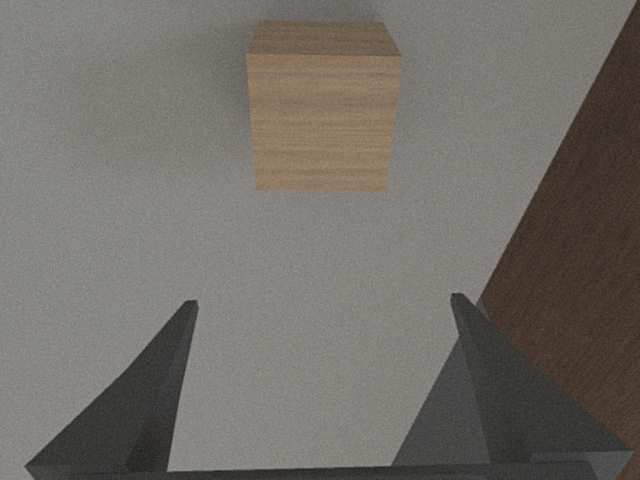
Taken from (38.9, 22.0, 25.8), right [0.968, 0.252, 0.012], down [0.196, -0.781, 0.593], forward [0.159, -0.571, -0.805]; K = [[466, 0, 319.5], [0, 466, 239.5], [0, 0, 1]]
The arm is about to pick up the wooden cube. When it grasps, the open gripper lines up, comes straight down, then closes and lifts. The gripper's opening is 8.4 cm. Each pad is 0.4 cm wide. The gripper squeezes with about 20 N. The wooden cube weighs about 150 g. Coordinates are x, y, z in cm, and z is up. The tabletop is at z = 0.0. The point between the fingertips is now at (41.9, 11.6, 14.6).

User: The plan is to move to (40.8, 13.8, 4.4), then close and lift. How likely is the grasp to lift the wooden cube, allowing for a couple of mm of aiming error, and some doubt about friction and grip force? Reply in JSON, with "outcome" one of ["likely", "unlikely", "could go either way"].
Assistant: {"outcome": "likely"}

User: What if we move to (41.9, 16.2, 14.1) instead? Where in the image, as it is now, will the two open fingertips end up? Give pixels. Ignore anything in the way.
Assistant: (217, 176) and (514, 168)

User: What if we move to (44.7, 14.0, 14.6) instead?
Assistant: (298, 264) and (567, 257)

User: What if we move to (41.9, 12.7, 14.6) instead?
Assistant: (201, 278) and (465, 271)

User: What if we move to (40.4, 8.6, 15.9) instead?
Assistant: (136, 386) and (383, 380)
